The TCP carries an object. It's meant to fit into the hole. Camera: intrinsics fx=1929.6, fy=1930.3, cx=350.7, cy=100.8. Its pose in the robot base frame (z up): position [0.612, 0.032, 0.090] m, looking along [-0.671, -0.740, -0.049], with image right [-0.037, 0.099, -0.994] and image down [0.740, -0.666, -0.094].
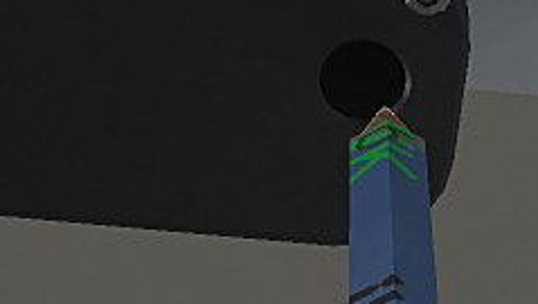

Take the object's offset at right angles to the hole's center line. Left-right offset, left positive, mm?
-2.3 mm

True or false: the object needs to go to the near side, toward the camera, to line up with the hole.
True

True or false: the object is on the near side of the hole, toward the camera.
False

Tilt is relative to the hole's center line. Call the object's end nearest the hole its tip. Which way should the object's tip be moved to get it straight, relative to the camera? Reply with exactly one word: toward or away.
toward

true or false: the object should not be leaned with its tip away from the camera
true

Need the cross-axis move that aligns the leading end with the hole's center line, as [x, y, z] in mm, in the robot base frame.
[-0.9, 2.2, 2.7]

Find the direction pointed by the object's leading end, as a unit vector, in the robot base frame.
[-0.91, -0.41, -0.01]

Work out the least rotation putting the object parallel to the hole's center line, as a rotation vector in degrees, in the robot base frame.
[0, 0, -2]

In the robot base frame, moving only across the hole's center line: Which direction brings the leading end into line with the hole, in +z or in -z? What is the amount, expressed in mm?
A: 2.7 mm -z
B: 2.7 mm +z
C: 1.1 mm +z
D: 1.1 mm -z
B

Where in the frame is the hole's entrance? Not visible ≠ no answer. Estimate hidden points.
(362,82)

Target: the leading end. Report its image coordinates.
(385,110)

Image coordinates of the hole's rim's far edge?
(364,121)

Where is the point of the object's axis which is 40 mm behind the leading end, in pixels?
(392,295)

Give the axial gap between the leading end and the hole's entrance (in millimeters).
1.4 mm

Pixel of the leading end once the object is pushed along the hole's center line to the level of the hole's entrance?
(384,104)
